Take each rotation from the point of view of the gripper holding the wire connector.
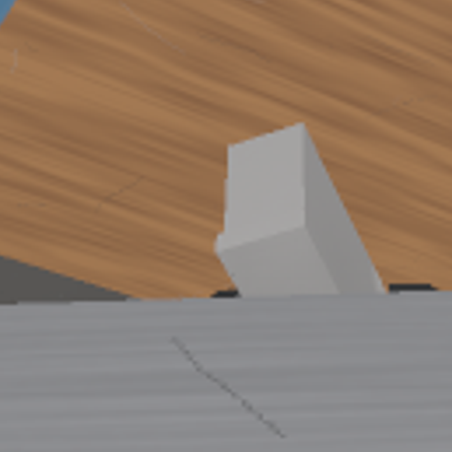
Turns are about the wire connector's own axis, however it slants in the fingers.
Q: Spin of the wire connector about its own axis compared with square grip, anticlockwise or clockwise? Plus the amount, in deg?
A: 19 degrees anticlockwise
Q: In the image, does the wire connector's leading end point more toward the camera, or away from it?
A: Away
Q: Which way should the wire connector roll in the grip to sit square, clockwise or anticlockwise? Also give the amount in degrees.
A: 19 degrees clockwise
